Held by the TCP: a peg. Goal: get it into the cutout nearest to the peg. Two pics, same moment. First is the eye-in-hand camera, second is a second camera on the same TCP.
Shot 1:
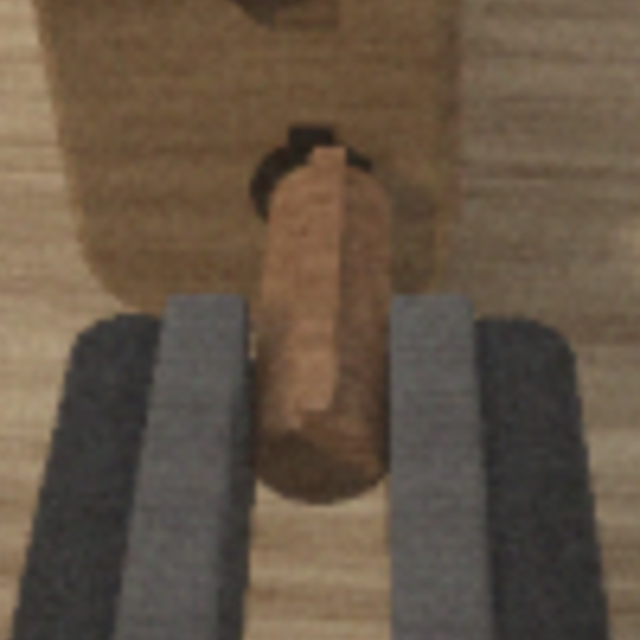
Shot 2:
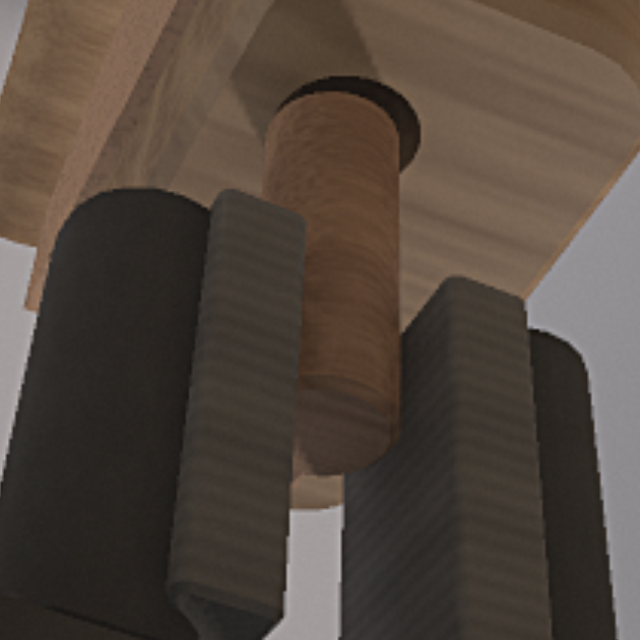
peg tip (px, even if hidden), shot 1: [330, 204]
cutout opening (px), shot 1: [316, 192]
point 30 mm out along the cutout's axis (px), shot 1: [302, 437]
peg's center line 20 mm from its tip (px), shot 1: [322, 361]
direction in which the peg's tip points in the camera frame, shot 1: [0.00, -0.51, 0.86]
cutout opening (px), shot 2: [346, 134]
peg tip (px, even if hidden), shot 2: [332, 137]
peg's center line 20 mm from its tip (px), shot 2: [325, 314]
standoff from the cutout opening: 1.5 mm
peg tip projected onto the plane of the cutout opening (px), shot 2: [333, 126]
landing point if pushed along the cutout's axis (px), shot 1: [330, 194]

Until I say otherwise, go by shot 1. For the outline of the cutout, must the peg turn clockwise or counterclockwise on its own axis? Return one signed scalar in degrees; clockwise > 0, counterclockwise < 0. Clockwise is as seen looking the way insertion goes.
-1.7
